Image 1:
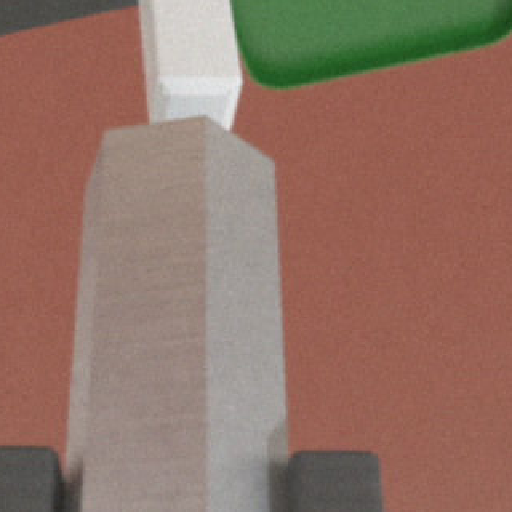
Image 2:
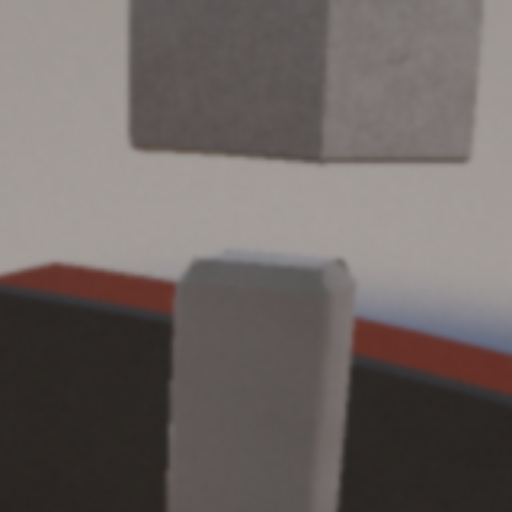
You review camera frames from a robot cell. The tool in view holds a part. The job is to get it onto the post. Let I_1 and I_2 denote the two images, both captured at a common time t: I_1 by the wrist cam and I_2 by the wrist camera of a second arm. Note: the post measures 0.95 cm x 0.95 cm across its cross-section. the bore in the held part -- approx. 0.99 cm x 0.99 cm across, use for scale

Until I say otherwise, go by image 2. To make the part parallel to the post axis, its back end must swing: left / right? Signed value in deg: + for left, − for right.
-1
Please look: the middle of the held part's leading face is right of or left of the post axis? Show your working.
Leading end at (290, 143), post at (271, 258)
Gap along the axis ≈ 7.4 mm
Pushed straight on, it lands at (282, 263)
Its miss has a component of 11.4 px right
Scale that way ≈ 16.65 px/mm
Offset = 11.4 / 16.65 = 0.7 mm
Final answer: right
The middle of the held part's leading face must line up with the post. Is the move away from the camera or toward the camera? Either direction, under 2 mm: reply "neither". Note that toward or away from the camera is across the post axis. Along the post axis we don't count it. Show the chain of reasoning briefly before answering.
Image 2: leading end at (290, 143), post at (271, 258)
Image 1: leading end at (177, 173), post at (195, 114)
Let g be the gap along the axis, d the offset away from image 2's camera, and s the offset to the right in image 2
s ≈ 0.7 mm
In image 2 it looks 7.0 mm out along the axis: 0.99 g + 0.1 d = 7.0
In image 1 it looks -2.8 mm across the axis (right is positive): 1.0 d + 0.02 s = -2.8
Solving: g = 7.4 mm, d = -2.8 mm
Final answer: away
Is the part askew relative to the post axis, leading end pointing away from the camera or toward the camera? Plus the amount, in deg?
away, 5 degrees
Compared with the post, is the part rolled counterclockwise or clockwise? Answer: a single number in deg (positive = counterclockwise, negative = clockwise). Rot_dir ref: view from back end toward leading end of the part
21
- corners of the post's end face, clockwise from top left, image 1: (164, 91), (235, 92), (224, 137), (157, 136)
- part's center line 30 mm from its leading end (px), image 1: (174, 427)
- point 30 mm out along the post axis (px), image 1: (224, 351)
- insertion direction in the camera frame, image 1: [-0.08, -0.84, 0.53]
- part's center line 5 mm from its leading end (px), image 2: (293, 61)
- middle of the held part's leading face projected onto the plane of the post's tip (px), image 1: (172, 122)
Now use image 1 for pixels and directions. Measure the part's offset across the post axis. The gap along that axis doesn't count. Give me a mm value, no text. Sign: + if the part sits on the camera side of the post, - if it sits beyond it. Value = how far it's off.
-0.8
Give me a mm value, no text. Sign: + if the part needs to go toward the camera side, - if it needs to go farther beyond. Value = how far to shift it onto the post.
0.8
